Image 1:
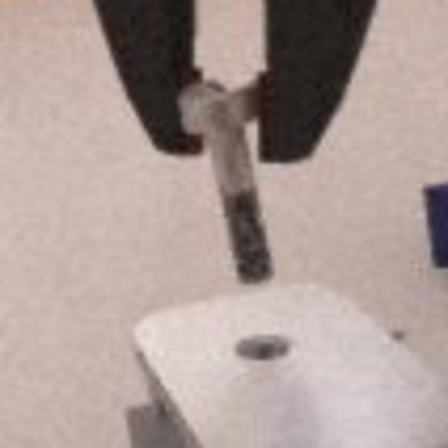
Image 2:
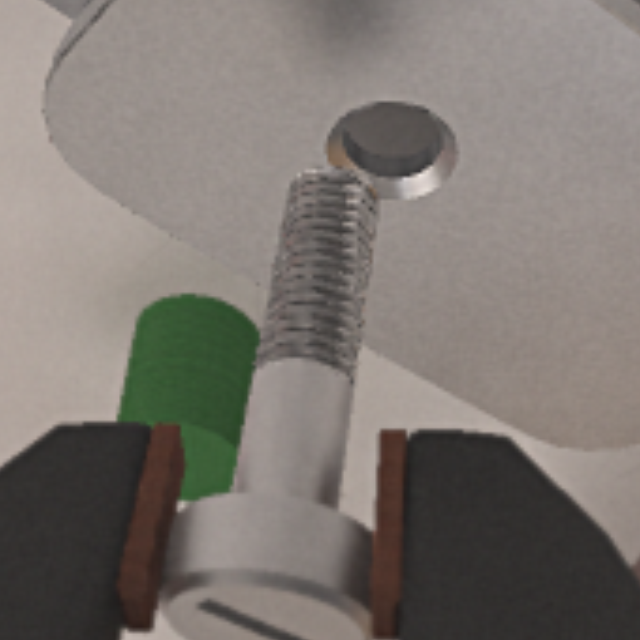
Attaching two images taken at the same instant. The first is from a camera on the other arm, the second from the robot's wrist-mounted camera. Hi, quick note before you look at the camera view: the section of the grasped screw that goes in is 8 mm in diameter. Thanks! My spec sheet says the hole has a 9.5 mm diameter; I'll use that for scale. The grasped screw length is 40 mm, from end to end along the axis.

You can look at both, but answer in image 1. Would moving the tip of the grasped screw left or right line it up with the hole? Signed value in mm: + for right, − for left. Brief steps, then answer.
Leading end at [255, 277], hole at [264, 346]
Gap along the axis ≈ 12.5 mm
Pushed straight in, it lands at [260, 332]
Its miss has a component of 2.4 px left
Scale that way ≈ 4.8 px/mm
Offset = 2.4 / 4.8 = 0.5 mm
So: 0.5
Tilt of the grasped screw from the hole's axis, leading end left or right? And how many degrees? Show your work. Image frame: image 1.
Leading end at [255, 277]
30 mm back along its center line: [227, 138]
If it were straight, that would be at [242, 135]
The difference has a component of 15.6 px left
At about 5.17 px/mm, that's 15.6 / 5.17 = 3.0 mm
Its rear end leans asin(3.0 / 30) = 6° that way, so its leading end points right
So: right, 6°
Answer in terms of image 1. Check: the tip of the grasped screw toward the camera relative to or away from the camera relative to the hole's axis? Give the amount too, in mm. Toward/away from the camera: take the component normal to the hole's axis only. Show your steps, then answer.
Image 1: leading end at [255, 277], hole at [264, 346]
Image 2: leading end at [334, 195], hole at [392, 152]
Let g be the gap along the axis, d the offset away from image 1's camera, and s the offset to the right in image 1
s ≈ -0.5 mm
In image 1 it looks 14.5 mm out along the axis: 0.9 g + 0.43 d = 14.5
In image 2 it looks 3.9 mm out along the axis: 0.66 g - 0.61 d - 0.43 s = 3.9
Solving: g = 12.5 mm, d = 7.5 mm
So: away, 7.5 mm
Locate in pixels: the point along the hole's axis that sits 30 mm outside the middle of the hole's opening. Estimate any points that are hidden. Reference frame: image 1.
[251, 208]
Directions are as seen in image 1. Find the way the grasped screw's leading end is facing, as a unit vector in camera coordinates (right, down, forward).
[0.18, 0.85, 0.49]
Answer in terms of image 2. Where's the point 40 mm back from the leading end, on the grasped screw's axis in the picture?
[265, 624]
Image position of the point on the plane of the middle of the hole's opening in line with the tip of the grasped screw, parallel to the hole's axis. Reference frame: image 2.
[342, 101]
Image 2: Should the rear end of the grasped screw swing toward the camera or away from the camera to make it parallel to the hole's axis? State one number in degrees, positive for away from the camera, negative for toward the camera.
-5
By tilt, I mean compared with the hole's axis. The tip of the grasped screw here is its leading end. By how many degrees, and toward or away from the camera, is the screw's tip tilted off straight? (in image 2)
5 degrees, toward the camera.
